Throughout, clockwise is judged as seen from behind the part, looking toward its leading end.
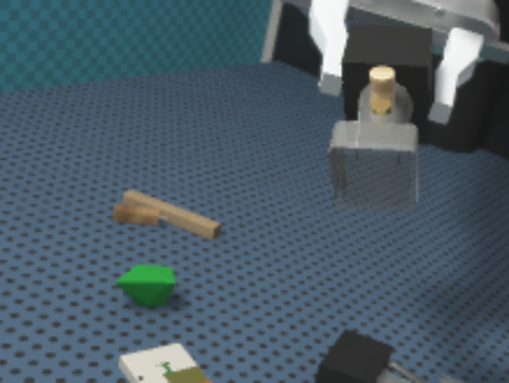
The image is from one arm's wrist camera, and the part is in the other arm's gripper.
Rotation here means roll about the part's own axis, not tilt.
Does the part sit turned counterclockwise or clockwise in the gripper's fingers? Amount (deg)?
clockwise, 14 deg
